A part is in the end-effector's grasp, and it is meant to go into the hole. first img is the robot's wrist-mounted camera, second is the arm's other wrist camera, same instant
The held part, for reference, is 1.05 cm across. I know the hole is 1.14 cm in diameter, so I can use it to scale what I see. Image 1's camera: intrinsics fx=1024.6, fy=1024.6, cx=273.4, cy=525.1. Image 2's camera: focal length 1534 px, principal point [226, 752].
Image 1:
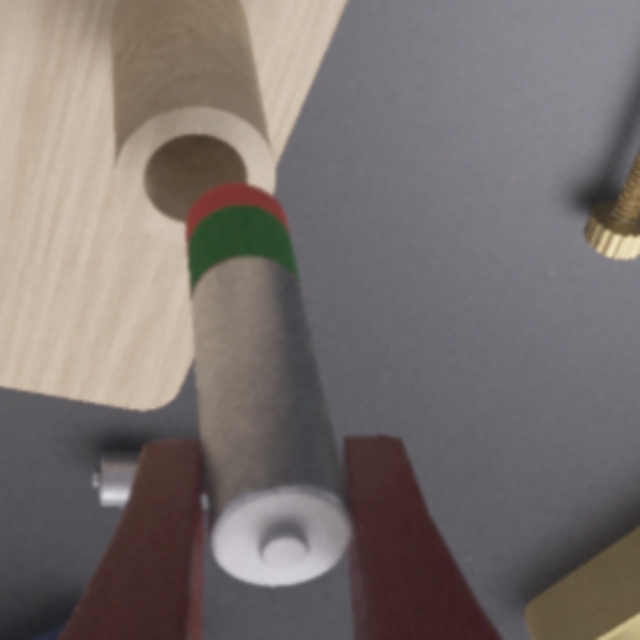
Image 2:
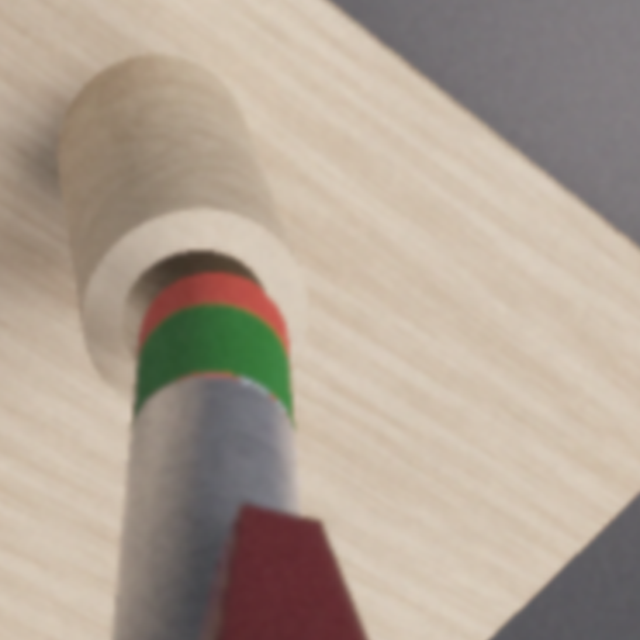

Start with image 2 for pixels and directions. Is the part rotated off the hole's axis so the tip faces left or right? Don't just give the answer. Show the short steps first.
Tip at [214, 342]
20 mm back along its center line: [211, 503]
If it were straight, that would be at [258, 510]
The difference has a component of 43.0 px left
At about 16.71 px/mm, that's 43.0 / 16.71 = 2.6 mm
Its rear end leans asin(2.6 / 20) = 7° that way, so its tip points right
Answer: Right
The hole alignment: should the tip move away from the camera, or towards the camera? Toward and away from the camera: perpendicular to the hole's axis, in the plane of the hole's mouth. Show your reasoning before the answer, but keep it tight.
Image 2: tip at [214, 342], hole at [196, 319]
Image 1: tip at [236, 229], hole at [196, 180]
Let g be the gap along the axis, d the offset away from image 2's camera, and s the offset to the right in image 2
s ≈ 0.9 mm
In image 2 it looks 1.8 mm out along the axis: 0.49 g + 0.87 d - 0.01 s = 1.8
In image 1 it looks 3.5 mm across the axis (right is positive): -0.89 d + 0.45 s = 3.5
Solving: g = 9.9 mm, d = -3.5 mm
Answer: Away
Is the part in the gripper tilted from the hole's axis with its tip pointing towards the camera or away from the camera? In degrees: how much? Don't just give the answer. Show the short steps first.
Tip at [214, 342]
20 mm back along its center line: [211, 503]
If it were straight, that would be at [258, 510]
The difference has a component of 16.5 px towards the camera
At about 13.63 px/mm, that's 16.5 / 13.63 = 1.2 mm
Its rear end leans asin(1.2 / 20) = 3° that way, so its tip points away from the camera
Answer: Away, 3°
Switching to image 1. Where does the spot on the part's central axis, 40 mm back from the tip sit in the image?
[276, 502]
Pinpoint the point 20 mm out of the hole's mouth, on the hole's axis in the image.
[209, 306]
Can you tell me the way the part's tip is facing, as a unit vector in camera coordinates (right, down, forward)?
[-0.10, -0.71, 0.70]
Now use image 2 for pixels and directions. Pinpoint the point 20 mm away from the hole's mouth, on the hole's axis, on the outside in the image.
[233, 468]
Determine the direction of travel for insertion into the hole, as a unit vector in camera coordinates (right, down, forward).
[-0.14, -0.69, 0.71]
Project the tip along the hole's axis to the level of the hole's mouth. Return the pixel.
[196, 275]
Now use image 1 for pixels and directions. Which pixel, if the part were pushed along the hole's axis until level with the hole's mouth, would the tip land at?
[228, 171]
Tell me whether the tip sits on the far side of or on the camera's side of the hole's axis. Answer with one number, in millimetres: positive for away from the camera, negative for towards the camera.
-0.7
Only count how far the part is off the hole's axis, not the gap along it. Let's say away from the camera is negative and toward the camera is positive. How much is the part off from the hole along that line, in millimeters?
+0.7 mm
